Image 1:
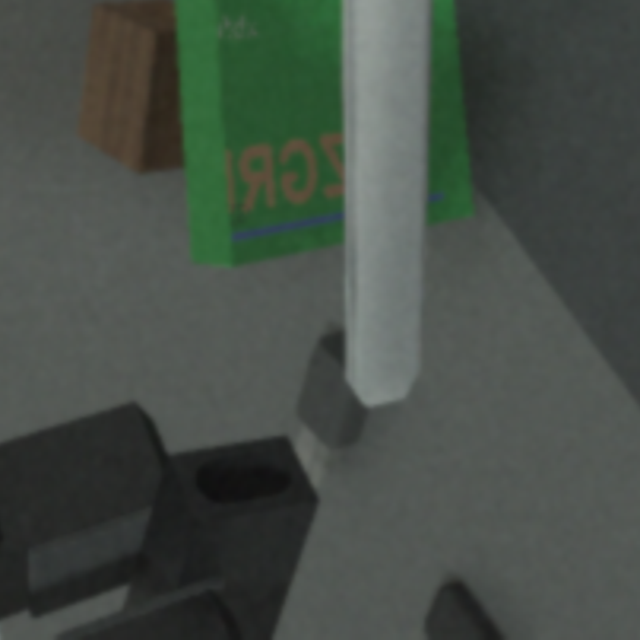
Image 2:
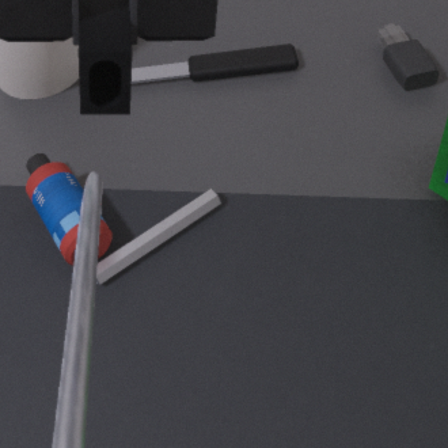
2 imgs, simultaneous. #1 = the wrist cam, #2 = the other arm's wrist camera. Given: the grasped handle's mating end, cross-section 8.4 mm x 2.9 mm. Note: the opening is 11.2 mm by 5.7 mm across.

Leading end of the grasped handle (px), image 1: [384, 395]
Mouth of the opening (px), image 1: [244, 477]
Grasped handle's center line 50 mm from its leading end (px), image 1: [387, 36]
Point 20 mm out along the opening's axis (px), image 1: [290, 331]
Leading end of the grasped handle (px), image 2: [92, 183]
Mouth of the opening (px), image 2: [105, 84]
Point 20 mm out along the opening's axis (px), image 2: [105, 173]
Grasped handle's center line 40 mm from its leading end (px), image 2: [74, 374]
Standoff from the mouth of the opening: 11 mm
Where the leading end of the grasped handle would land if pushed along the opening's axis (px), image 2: [93, 136]
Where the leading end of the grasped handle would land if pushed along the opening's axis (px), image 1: [356, 474]

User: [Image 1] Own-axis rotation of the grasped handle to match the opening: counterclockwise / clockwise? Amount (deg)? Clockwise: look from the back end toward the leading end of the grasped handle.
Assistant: Counterclockwise, 10 degrees

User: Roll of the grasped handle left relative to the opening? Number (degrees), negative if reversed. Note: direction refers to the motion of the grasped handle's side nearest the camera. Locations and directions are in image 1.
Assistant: 10

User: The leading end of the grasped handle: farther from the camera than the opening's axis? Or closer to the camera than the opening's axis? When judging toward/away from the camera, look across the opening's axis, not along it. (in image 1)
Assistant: Farther

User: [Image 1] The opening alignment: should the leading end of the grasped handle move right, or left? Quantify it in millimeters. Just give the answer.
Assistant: Left, 12 mm

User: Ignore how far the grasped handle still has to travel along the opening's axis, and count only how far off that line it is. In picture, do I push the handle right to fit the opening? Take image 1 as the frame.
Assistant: No

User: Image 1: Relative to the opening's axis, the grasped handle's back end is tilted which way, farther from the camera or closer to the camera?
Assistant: Closer

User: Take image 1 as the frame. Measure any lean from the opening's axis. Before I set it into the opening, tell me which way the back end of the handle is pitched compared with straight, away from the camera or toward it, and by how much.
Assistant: Toward the camera by 13°

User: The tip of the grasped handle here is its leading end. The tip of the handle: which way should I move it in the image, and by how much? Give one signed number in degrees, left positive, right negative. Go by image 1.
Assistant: 13°
